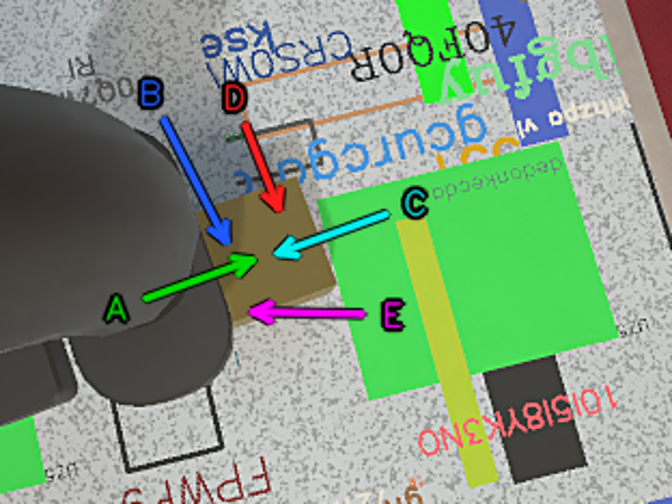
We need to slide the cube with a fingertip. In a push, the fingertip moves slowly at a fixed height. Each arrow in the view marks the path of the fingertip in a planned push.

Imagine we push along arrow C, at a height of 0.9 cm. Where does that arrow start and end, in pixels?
From [385, 214] to [278, 253]

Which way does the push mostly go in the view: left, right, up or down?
left

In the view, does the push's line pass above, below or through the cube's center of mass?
Through it

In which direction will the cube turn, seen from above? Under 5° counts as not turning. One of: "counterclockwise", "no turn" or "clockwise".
no turn
